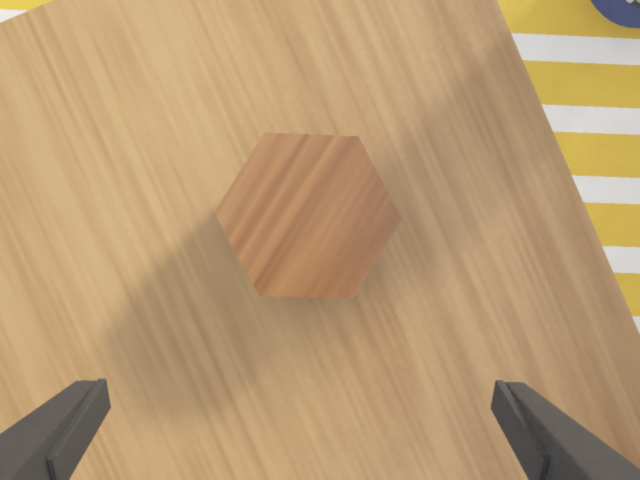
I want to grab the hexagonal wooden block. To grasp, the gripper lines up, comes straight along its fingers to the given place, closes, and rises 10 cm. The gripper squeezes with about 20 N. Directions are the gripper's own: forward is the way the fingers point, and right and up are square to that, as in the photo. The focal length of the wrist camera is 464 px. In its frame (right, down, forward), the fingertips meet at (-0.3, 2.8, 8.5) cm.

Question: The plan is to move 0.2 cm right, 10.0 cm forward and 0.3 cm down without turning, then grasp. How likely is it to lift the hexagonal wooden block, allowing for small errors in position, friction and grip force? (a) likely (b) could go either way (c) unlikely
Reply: b
